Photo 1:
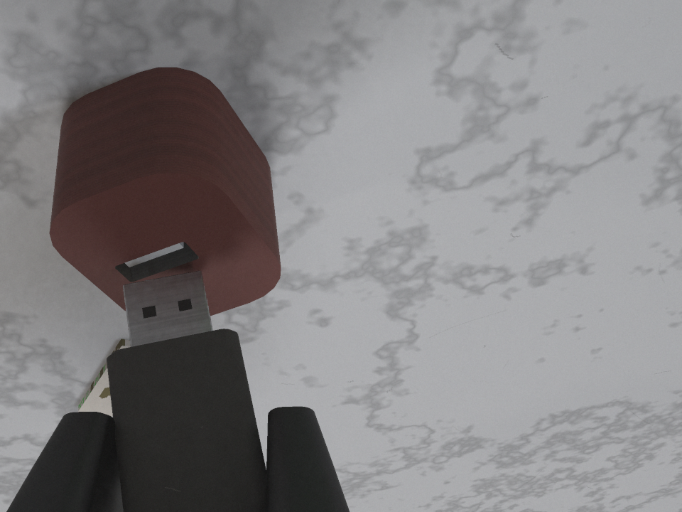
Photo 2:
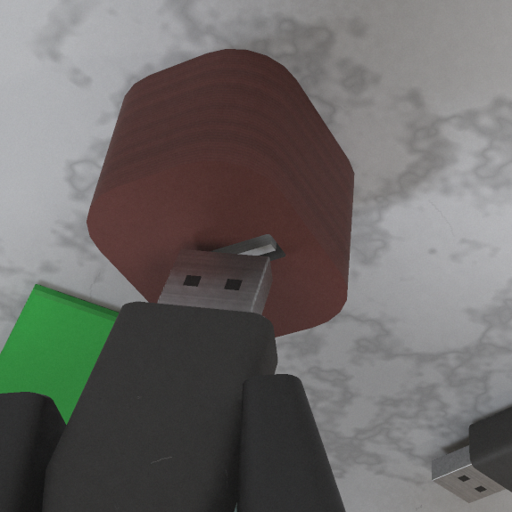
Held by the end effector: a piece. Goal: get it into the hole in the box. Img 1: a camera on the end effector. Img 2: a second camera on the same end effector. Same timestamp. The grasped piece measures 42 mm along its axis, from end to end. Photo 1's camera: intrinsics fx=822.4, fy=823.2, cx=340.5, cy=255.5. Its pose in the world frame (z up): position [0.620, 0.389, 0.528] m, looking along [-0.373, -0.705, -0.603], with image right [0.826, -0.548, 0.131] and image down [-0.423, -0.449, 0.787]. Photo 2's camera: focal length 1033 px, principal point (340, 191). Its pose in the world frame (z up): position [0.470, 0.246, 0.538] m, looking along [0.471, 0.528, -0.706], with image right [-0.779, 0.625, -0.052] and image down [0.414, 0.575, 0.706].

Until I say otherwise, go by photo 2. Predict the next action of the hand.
Tilt the piece's back end 8° right and 3° farther from the camera, pivoting on its tip. Twist it 23° counterclockwise, as seen from its back end. Move the piece 1.3 mm right and 1.6 mm farther from the camera. Then slide it straight in.
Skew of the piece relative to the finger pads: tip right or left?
right
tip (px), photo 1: (164, 284)
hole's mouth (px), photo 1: (156, 262)
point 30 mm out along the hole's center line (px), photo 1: (156, 441)
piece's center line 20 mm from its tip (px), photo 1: (183, 402)
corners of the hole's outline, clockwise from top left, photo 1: (113, 266), (184, 241), (200, 258), (130, 282)
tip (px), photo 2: (226, 264)
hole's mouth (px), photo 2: (237, 257)
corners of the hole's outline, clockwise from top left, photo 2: (188, 257), (269, 233), (287, 256), (207, 279)
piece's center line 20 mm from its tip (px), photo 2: (181, 383)
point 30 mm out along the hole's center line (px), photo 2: (204, 457)
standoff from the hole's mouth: 2.9 mm
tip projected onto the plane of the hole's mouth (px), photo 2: (229, 247)
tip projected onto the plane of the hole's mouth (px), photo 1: (164, 269)
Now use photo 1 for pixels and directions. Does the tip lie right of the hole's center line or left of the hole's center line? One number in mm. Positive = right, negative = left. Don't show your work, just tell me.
1.1
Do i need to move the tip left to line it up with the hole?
yes
